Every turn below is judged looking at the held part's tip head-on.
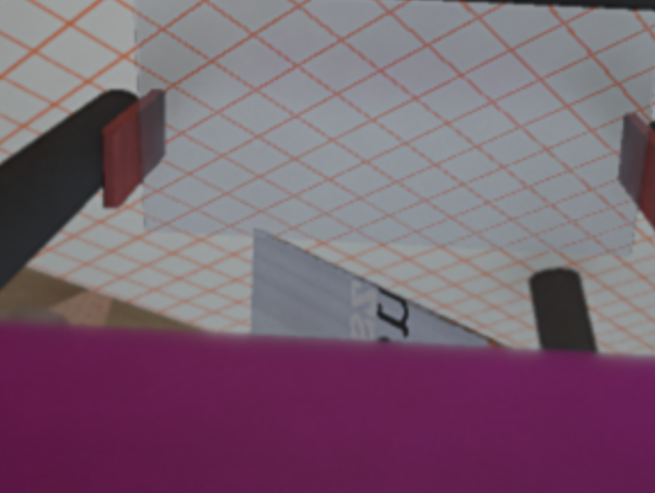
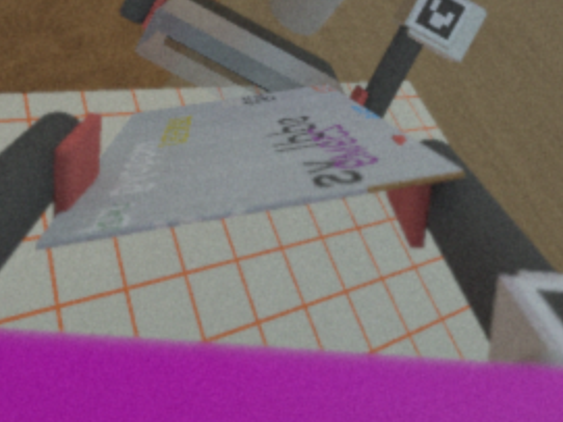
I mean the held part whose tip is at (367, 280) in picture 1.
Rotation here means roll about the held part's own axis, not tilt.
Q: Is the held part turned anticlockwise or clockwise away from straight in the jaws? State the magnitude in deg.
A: 12.0° clockwise

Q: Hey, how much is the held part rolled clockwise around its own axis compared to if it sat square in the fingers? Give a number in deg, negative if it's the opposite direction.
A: +12.0

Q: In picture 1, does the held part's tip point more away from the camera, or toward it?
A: Toward
